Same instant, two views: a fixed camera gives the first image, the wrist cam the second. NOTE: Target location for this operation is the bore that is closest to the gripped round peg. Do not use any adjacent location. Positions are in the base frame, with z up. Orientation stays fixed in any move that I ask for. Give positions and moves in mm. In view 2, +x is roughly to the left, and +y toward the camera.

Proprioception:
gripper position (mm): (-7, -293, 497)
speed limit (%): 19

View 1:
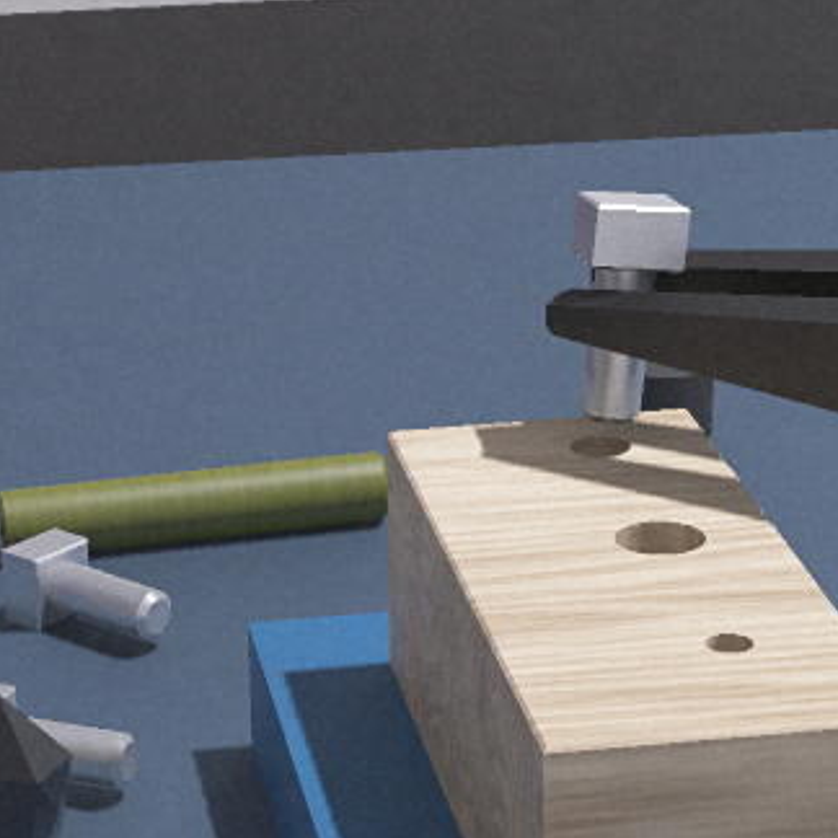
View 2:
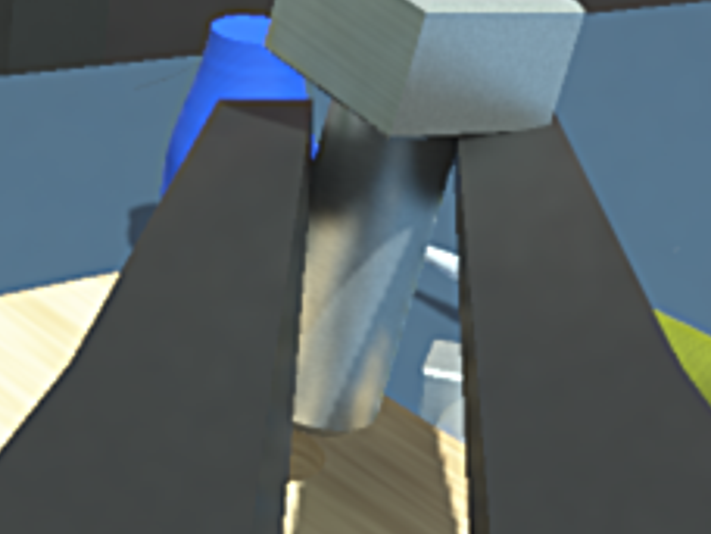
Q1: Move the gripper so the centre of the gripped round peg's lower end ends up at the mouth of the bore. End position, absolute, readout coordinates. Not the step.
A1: (-4, -293, 494)

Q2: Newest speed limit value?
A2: 19%
